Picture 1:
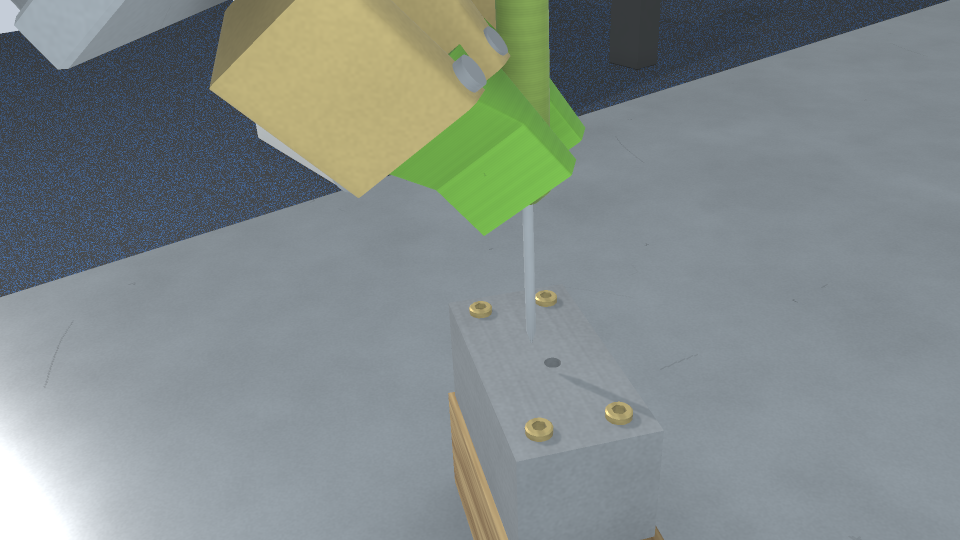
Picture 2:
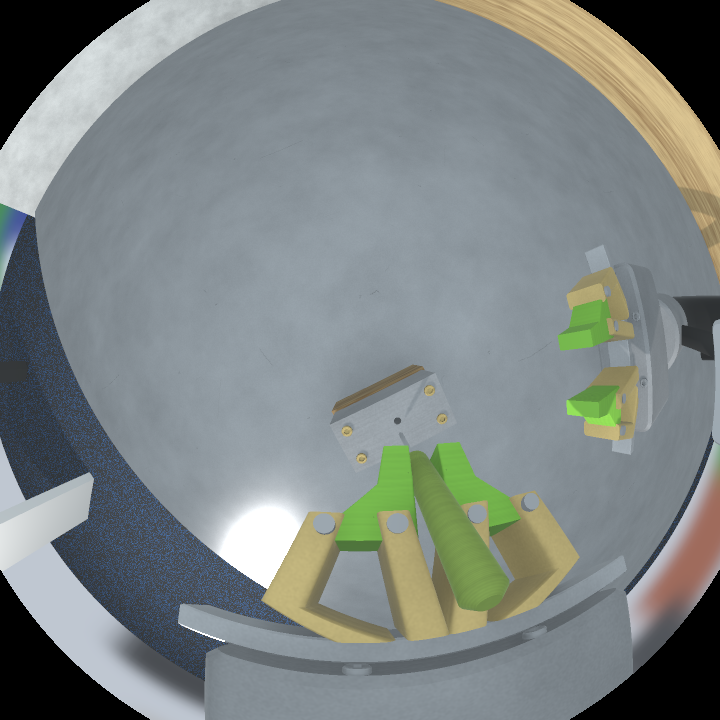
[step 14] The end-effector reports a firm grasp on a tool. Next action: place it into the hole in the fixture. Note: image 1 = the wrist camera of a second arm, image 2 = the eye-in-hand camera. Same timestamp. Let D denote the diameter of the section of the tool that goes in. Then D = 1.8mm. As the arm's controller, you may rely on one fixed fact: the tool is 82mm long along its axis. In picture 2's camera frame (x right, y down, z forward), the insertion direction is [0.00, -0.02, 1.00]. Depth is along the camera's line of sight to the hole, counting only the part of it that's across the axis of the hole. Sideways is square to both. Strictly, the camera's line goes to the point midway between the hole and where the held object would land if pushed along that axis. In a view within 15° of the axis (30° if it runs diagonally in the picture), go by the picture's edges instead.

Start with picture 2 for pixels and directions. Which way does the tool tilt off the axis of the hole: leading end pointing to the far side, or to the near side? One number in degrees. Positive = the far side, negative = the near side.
-1

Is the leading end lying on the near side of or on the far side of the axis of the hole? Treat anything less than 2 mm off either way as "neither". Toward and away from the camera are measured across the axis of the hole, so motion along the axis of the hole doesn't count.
Far side

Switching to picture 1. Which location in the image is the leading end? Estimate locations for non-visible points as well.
(531, 342)

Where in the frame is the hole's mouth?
(552, 362)

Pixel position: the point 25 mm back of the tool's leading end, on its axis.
(527, 218)

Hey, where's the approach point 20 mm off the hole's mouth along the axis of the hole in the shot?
(552, 267)

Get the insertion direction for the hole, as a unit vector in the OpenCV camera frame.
[0.04, 0.87, 0.49]

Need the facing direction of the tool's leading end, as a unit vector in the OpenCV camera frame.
[0.05, 0.87, 0.49]

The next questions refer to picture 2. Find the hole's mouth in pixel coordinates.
(397, 420)

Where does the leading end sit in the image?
(399, 432)

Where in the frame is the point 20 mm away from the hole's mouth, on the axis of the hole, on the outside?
(405, 435)

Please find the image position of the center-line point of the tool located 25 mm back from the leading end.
(412, 455)

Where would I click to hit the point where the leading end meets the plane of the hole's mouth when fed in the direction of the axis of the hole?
(398, 429)

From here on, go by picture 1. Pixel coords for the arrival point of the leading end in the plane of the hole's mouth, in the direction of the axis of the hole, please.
(531, 362)

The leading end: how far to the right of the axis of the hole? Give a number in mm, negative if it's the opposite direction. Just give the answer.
-3.8
